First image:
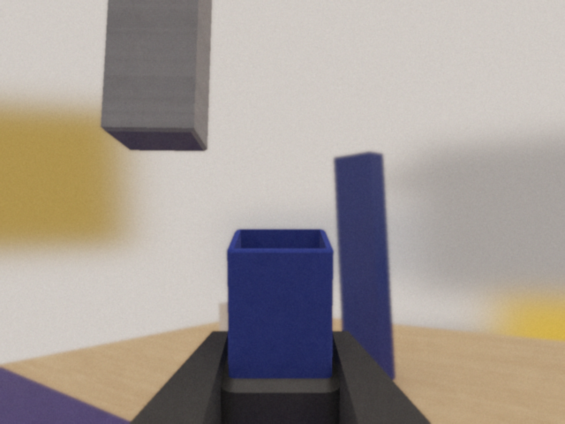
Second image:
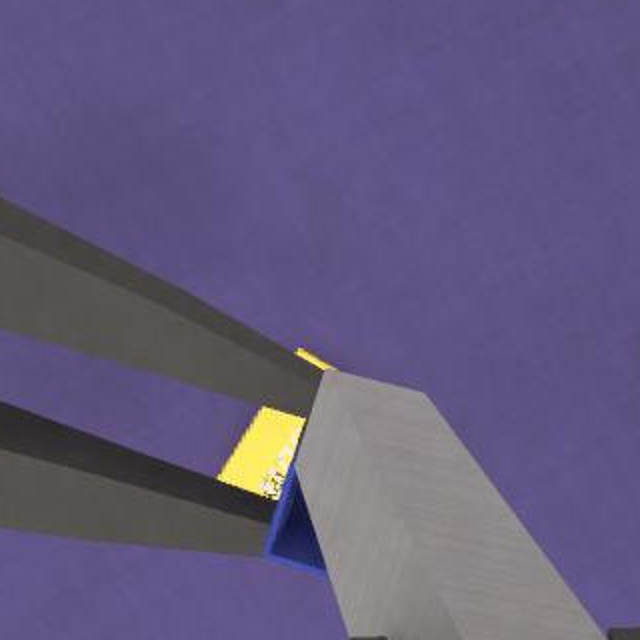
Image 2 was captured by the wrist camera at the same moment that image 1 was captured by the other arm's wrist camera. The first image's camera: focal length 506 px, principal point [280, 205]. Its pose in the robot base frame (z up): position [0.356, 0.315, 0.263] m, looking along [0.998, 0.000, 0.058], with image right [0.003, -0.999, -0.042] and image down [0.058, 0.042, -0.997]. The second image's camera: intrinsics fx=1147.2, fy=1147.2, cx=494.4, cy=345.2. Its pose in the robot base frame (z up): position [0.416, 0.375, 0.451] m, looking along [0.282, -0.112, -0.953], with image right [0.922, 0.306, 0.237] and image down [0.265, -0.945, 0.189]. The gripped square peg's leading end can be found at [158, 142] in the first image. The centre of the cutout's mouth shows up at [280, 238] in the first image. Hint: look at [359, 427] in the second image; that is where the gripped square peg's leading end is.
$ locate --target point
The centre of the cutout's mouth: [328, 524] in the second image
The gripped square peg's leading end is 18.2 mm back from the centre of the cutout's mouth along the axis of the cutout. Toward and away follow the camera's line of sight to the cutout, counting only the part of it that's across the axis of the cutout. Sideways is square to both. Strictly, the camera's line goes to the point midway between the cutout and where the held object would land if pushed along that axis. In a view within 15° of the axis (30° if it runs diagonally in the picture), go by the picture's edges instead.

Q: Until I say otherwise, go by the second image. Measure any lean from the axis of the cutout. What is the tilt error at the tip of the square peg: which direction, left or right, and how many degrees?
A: Left, 16°
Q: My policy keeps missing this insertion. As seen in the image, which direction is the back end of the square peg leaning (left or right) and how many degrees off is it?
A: Right, 16 degrees
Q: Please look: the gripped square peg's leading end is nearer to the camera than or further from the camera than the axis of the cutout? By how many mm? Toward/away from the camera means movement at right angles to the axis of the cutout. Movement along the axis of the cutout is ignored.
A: 22.6 mm nearer
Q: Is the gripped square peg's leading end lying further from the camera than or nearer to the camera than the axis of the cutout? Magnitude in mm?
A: 22.6 mm nearer
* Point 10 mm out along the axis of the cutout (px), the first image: [280, 186]
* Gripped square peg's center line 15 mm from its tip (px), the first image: [161, 64]
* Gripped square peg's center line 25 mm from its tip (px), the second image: [390, 488]
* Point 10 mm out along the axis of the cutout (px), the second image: [321, 544]
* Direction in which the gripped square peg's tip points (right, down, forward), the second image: [-0.28, -0.26, 0.93]
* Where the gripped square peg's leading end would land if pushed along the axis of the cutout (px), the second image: [369, 402]
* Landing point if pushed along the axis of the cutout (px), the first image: [161, 237]
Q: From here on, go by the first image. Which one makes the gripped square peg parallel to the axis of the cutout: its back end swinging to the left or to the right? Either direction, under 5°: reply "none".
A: none
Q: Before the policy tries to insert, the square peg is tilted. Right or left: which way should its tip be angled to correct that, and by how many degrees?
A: Right, 3 degrees
